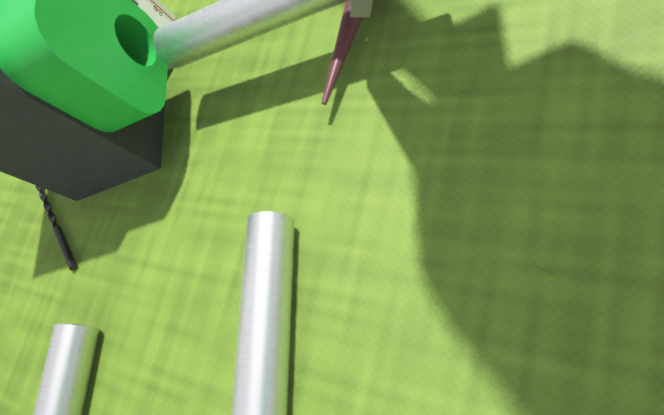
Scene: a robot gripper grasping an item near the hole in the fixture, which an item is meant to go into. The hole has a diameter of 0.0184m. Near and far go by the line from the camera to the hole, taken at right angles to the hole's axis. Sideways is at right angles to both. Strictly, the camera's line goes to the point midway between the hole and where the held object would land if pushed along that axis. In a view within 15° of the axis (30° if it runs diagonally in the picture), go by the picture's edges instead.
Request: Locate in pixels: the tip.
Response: [169, 48]

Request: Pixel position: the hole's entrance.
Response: [136, 40]

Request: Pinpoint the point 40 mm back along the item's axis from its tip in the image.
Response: [261, 9]

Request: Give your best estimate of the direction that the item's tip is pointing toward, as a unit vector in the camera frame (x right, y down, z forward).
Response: [-0.89, 0.17, 0.43]

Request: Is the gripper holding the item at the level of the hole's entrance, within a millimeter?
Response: No

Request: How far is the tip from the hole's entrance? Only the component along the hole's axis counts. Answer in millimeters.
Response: 7 mm

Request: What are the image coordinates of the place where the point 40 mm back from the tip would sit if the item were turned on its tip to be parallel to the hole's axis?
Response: [262, 0]

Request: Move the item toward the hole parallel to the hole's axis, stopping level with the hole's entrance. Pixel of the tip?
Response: [155, 55]

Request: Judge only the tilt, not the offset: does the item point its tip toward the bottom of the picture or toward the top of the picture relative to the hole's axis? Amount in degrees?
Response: Up, 2.8°

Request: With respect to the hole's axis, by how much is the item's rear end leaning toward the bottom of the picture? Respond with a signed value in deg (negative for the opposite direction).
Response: 2.8

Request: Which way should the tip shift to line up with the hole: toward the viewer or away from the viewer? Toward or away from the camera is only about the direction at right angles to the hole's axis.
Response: Toward

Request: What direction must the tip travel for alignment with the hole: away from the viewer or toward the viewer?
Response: Toward

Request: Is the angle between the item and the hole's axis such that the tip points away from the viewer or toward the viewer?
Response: Away

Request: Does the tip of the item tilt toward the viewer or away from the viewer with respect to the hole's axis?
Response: Away

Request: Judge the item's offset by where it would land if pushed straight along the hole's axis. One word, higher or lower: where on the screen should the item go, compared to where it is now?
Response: higher
